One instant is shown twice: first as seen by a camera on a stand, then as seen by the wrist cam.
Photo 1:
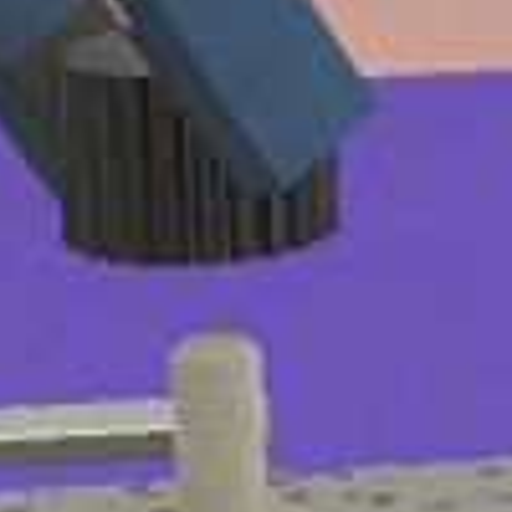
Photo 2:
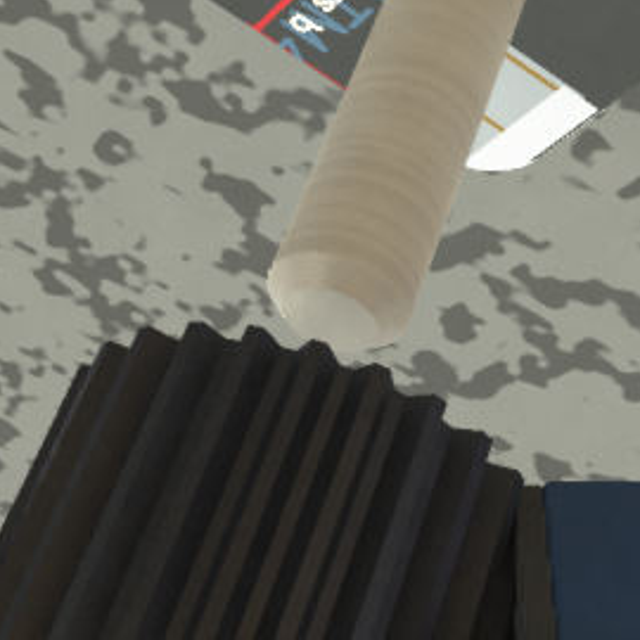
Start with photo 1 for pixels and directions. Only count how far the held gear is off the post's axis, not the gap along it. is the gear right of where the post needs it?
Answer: no

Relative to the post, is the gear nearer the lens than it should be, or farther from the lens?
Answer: Farther

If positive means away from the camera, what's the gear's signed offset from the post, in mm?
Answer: +2 mm

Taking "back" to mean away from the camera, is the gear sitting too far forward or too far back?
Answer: too far back
